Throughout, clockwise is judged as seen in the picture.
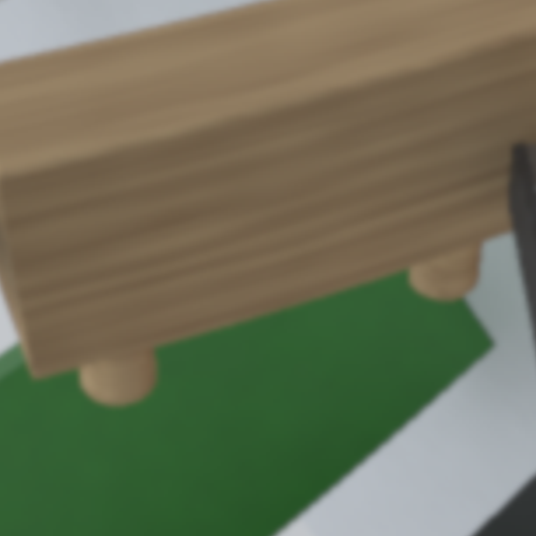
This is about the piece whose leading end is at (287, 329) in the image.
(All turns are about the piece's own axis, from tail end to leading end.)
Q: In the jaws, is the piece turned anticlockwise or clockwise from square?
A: anticlockwise
